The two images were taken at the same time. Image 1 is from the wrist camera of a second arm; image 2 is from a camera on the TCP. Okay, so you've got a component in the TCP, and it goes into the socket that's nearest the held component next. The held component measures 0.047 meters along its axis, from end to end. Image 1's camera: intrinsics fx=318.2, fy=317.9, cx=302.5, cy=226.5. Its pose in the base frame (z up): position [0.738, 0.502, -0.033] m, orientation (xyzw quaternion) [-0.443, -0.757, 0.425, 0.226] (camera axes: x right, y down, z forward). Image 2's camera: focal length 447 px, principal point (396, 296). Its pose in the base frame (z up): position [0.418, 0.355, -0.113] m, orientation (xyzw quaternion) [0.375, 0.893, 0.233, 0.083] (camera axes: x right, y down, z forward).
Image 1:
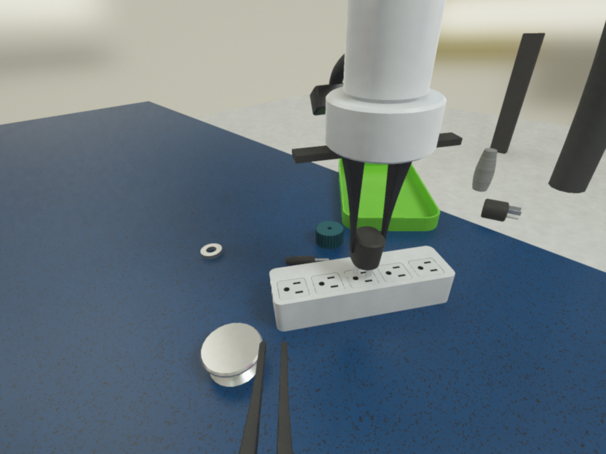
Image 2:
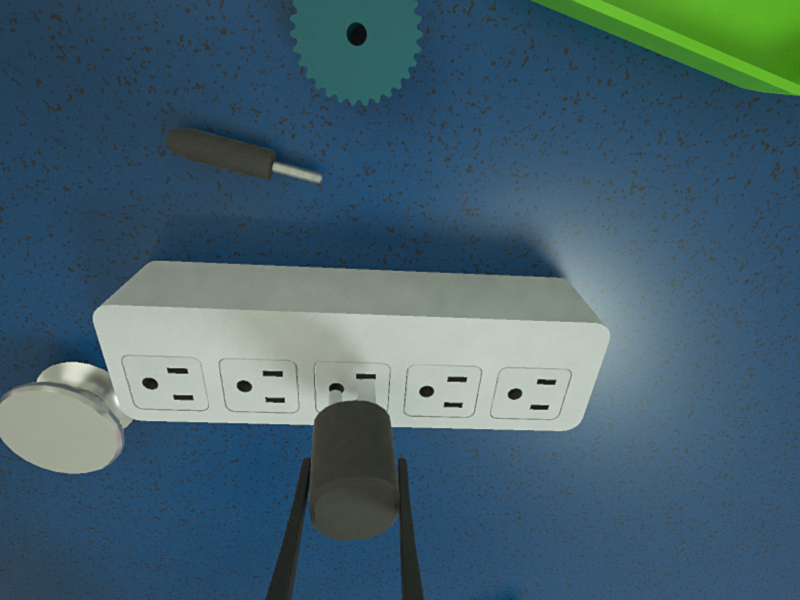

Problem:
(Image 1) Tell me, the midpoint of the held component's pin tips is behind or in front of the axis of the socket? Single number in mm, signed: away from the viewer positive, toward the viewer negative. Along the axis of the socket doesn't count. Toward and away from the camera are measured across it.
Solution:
2.0

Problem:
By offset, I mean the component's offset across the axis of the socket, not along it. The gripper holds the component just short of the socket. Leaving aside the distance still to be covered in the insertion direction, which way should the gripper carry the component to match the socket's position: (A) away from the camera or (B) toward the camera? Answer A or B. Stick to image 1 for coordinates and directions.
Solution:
B

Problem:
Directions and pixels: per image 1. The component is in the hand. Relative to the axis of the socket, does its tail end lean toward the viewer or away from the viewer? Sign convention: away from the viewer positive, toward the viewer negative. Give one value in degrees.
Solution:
-3

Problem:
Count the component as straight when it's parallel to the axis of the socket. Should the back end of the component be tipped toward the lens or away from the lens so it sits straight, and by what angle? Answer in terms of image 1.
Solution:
Away from the lens, 3°

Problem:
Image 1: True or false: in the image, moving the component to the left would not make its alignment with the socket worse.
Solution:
False

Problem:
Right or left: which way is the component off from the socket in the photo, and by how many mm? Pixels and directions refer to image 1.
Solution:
Left, 0.8 mm
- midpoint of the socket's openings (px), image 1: (361, 277)
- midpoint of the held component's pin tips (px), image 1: (360, 272)
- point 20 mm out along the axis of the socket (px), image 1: (362, 261)
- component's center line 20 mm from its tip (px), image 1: (364, 257)
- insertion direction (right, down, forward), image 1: [0.03, 0.84, 0.54]
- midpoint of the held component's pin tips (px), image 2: (351, 393)
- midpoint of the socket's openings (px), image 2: (352, 389)
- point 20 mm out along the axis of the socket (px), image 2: (348, 428)
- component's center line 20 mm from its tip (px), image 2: (352, 437)
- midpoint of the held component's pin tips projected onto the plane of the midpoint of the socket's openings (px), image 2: (352, 384)
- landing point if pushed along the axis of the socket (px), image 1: (360, 275)
